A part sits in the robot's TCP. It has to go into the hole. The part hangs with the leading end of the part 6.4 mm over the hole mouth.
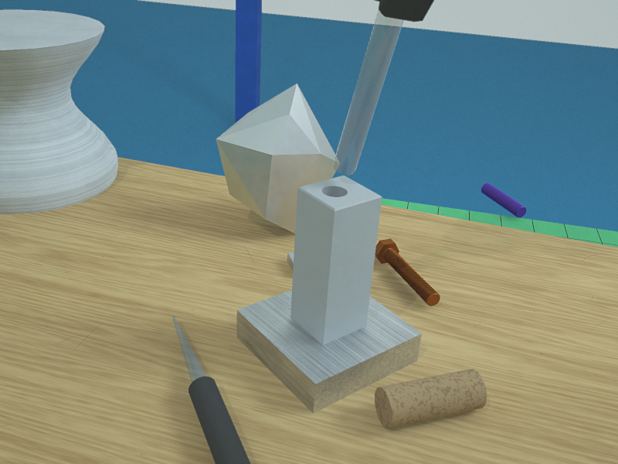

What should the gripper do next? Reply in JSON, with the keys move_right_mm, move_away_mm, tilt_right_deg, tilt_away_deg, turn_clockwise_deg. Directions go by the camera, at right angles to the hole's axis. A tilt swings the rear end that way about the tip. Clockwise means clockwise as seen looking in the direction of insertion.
{"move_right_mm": -2.9, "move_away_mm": -8.7, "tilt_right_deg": -10, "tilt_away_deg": 8, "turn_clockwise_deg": 0}
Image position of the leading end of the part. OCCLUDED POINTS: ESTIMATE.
(343, 168)
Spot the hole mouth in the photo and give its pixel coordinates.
(334, 191)
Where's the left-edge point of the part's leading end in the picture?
(333, 166)
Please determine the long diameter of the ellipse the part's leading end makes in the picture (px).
21 px
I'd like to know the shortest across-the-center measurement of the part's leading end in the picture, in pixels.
11 px
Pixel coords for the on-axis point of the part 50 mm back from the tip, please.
(378, 55)
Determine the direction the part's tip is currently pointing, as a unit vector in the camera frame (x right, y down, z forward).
[-0.22, 0.77, 0.59]
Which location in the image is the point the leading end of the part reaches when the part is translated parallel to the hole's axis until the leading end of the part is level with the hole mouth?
(342, 183)
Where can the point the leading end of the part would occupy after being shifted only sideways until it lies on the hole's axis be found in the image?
(335, 176)
